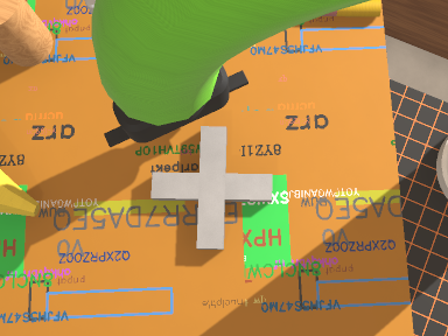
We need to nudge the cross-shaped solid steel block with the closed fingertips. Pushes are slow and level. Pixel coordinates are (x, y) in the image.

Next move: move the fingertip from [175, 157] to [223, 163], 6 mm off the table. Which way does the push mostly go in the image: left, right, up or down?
right

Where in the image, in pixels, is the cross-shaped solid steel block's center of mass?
[212, 187]

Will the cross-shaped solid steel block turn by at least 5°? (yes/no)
yes
